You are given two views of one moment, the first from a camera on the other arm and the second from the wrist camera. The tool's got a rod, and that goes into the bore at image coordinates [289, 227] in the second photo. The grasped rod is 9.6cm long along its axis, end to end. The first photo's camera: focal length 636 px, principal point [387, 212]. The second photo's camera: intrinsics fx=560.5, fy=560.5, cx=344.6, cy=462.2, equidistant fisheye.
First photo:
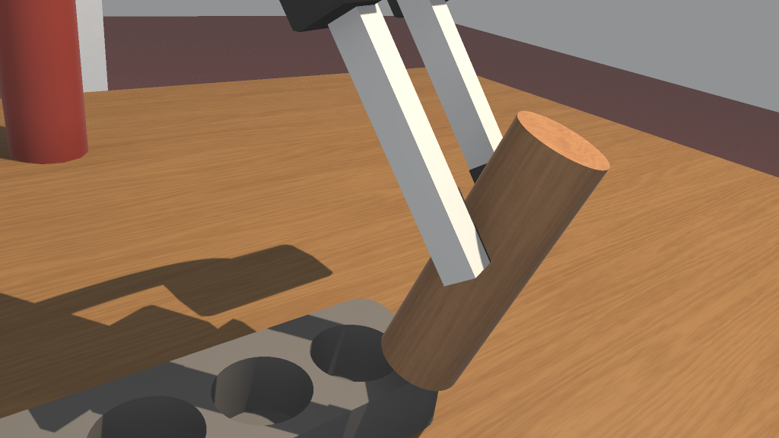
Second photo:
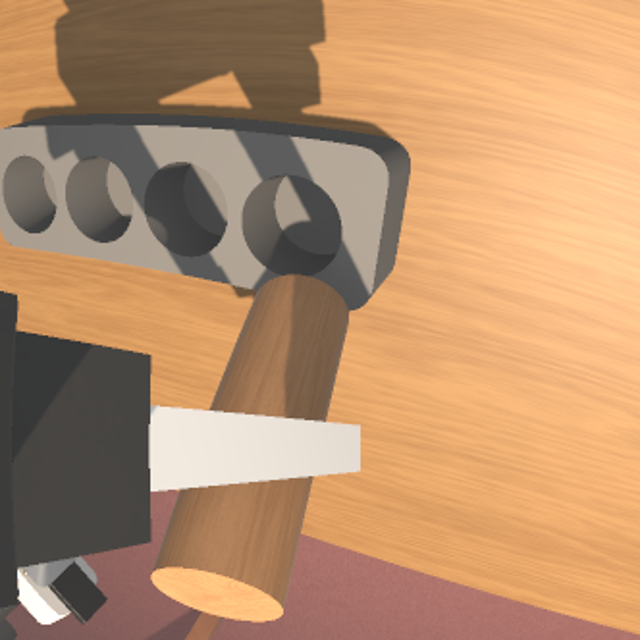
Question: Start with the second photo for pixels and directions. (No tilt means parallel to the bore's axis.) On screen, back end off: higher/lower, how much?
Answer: Lower, 16.6°
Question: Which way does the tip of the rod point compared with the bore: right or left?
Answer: Left
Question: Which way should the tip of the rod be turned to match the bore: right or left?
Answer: Right
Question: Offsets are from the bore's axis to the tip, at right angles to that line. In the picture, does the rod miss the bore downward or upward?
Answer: It misses downward in the picture.
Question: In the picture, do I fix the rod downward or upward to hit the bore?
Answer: Fix it upward in the picture.
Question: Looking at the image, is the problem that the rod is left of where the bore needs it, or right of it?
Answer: It's right of it.
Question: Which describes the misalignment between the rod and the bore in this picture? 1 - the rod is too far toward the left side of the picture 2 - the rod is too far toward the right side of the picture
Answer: 2
